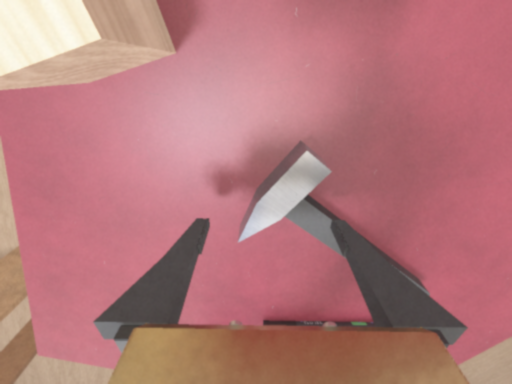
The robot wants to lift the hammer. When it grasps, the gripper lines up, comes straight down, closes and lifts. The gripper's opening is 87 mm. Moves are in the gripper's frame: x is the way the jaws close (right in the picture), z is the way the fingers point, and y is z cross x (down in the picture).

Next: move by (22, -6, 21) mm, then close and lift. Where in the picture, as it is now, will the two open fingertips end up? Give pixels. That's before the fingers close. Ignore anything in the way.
(242, 199) and (353, 201)

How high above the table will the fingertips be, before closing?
11 mm

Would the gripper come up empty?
No

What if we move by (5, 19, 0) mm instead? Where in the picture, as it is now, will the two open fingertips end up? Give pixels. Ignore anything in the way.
(218, 241) and (332, 243)

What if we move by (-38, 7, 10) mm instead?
(163, 220) and (275, 222)

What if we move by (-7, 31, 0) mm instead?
(204, 252) and (314, 254)
